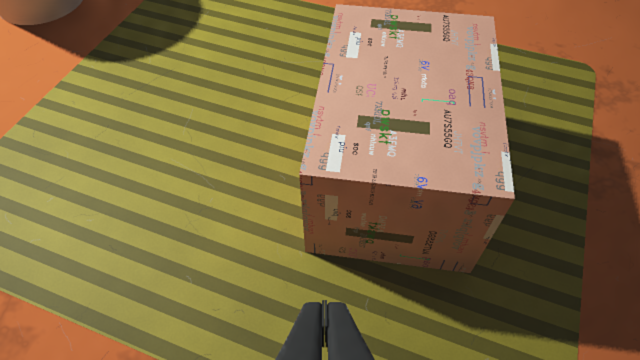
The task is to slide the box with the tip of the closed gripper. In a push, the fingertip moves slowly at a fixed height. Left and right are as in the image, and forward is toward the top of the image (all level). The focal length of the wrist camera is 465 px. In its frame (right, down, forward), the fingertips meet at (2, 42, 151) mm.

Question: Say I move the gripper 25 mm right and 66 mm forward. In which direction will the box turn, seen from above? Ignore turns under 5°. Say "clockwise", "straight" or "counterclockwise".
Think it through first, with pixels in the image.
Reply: The push goes from (324, 310) to (384, 151).
In the image, it goes mostly up.
The center of mass is at (400, 133). Projected to the push's height, it's at (407, 98).
The push's line passes through the center of mass.
Pushing up, through the center of mass, slides it with almost no turn.
Answer: straight
